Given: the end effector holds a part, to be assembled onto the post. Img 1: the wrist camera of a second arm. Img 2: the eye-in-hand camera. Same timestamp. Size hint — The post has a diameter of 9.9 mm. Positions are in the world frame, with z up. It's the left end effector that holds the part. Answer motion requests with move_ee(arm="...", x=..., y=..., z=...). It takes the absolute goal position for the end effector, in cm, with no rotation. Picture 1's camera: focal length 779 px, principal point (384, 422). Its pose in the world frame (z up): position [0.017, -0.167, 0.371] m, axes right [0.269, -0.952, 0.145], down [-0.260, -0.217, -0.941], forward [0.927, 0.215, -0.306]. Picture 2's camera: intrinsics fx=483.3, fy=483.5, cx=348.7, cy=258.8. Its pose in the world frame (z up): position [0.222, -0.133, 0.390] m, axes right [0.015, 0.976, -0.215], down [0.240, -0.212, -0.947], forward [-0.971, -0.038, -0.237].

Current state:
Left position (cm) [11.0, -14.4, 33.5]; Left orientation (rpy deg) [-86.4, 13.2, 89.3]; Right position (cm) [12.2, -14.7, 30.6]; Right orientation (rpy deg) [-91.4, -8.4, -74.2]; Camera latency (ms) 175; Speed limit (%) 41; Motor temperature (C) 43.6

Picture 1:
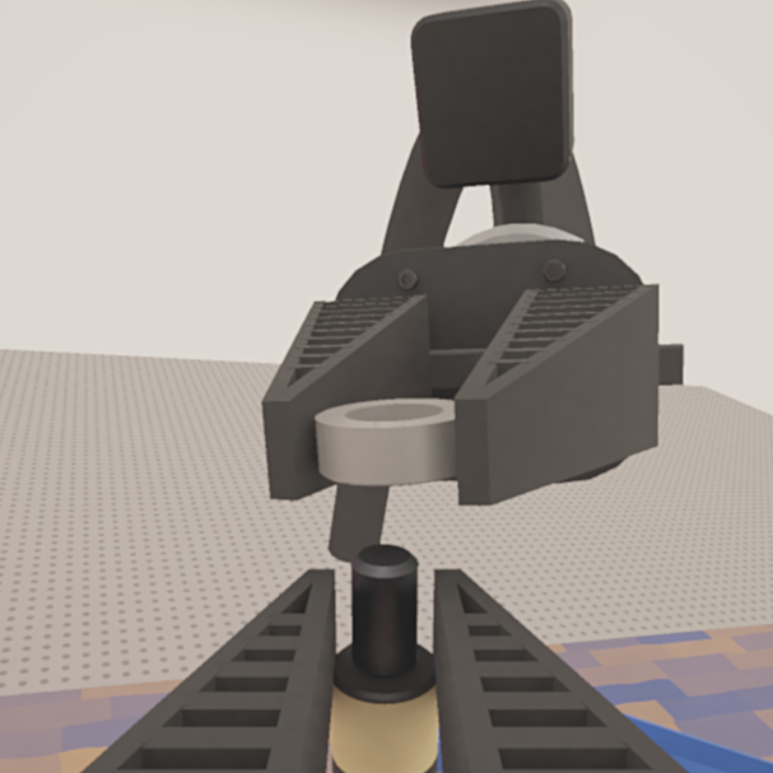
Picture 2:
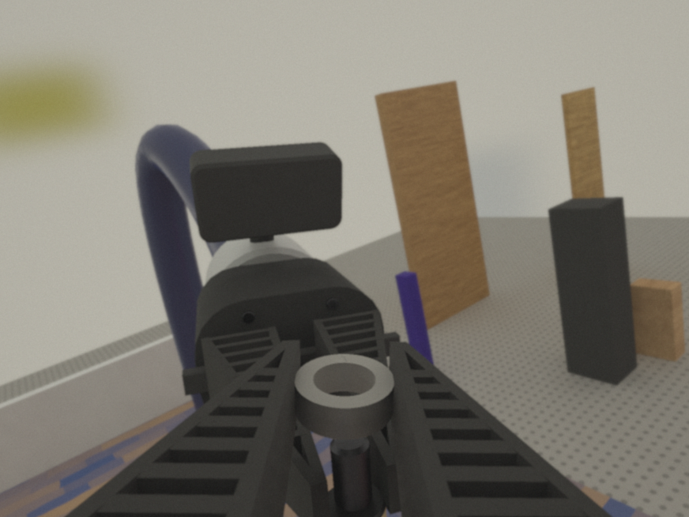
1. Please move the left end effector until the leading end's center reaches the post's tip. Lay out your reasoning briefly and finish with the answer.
Now at [11.0, -14.4, 33.5]
Move by [-0.5, -0.1, -1.2]
x: 11.0 - 0.5 = 10.5
y: -14.4 - 0.1 = -14.5
z: 33.5 - 1.2 = 32.3
Final answer: move_ee(arm="left", x=10.5, y=-14.5, z=32.3)
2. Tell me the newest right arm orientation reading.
[-91.4, -8.4, -74.2]
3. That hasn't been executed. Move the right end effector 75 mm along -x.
move_ee(arm="right", x=4.7, y=-14.7, z=30.6)
